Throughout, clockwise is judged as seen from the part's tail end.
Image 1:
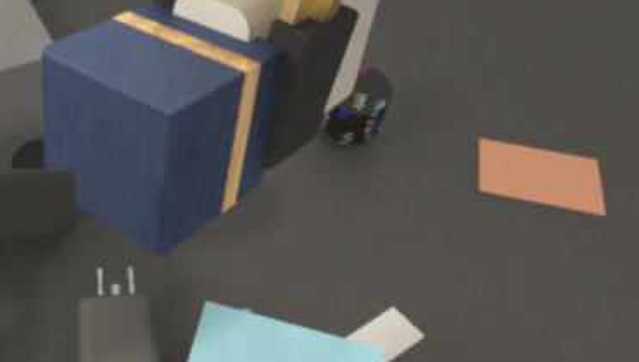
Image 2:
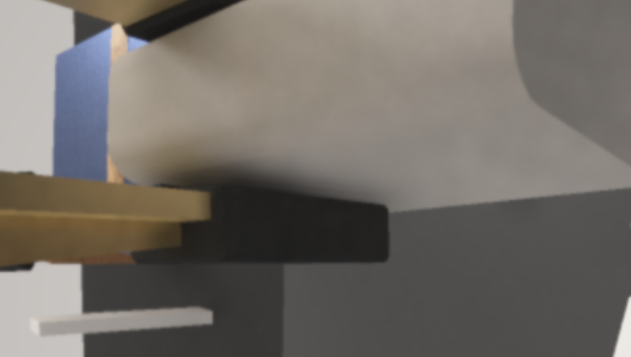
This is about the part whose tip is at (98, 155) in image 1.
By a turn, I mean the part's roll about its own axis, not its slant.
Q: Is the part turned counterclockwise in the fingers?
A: No
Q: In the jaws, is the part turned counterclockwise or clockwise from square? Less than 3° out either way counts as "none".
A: Clockwise
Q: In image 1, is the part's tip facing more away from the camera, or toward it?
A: Toward
